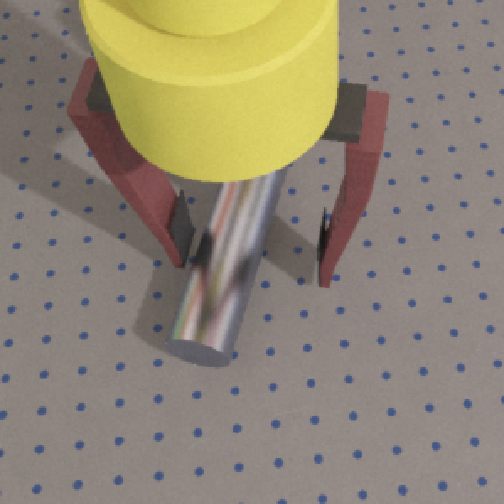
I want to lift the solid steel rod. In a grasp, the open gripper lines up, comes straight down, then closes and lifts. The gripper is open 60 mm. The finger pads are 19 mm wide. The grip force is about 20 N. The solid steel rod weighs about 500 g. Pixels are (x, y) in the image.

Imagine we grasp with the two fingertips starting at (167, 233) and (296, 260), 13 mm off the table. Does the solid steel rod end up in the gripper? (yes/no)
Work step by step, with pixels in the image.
Way in: clear.
The fingers overlap it by 15 mm from their tips.
Width at the pads: 27 mm
Once gripped, the pads press on it head-on.
Weight: about 500 g
Center of mass: (231, 247), 0 mm horizontally from the middle of where it's gripped
The pads can hold that.
Answer: yes
